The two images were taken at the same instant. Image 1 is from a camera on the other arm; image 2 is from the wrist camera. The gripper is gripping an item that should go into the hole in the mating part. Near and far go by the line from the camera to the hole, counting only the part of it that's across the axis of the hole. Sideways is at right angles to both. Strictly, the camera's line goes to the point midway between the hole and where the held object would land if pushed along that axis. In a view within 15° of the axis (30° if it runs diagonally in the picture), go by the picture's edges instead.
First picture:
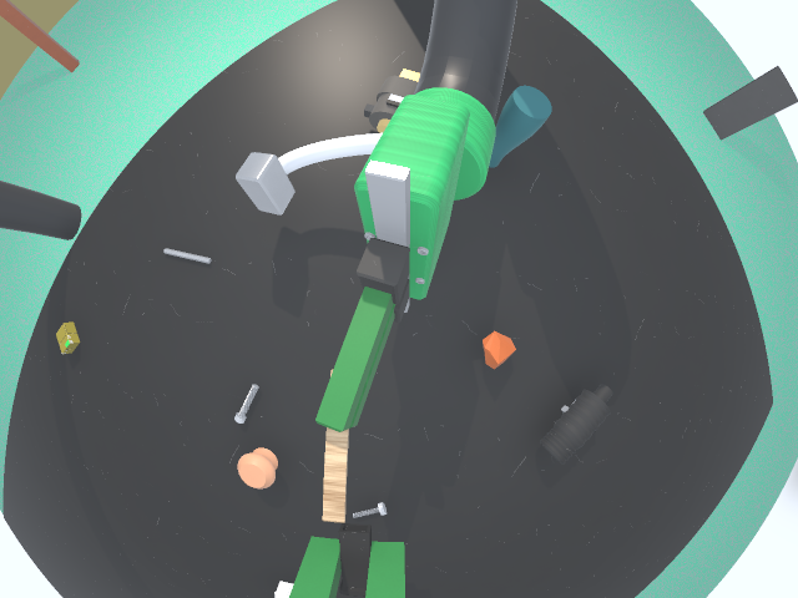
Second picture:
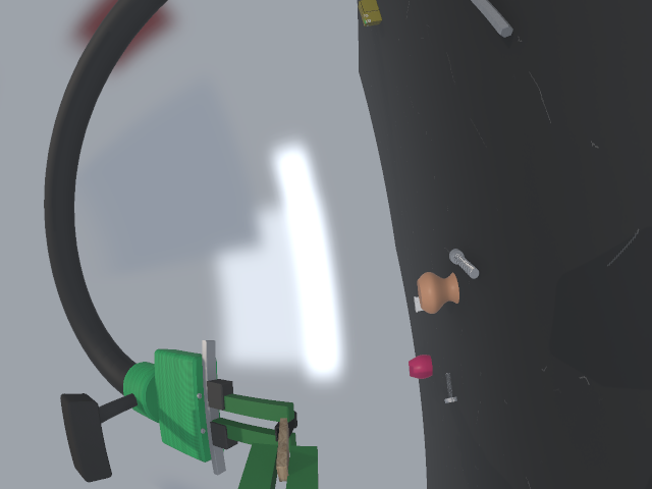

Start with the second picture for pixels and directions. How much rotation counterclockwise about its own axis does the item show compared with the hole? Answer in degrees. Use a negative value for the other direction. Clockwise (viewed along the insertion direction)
4
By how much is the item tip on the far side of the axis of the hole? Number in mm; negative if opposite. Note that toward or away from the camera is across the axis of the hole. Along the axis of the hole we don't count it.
-10.0
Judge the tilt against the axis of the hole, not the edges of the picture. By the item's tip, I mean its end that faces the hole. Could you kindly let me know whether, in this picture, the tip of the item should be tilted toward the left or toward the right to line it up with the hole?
The tip should be tilted toward the right.
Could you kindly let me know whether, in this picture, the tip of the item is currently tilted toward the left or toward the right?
The tip is tilted toward the left.
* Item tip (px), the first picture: [334, 521]
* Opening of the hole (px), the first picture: [355, 528]
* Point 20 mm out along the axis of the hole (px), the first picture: [353, 486]
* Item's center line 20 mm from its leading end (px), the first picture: [335, 478]
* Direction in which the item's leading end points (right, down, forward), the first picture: [-0.03, 0.91, -0.42]
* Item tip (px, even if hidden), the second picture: [284, 423]
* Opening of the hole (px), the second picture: [280, 434]
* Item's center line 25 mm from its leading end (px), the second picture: [284, 438]
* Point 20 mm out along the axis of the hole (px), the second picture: [273, 445]
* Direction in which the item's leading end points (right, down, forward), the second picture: [-0.14, 0.30, 0.94]
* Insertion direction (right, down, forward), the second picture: [0.07, 0.32, 0.94]
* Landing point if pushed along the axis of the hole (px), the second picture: [284, 423]
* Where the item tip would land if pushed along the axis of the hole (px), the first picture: [334, 522]
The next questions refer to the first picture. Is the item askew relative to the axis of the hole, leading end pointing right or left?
Left
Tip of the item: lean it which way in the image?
Right
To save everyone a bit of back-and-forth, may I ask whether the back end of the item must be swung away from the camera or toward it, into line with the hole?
Toward
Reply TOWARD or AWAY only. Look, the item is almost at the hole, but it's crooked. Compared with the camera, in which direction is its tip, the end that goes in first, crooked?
TOWARD
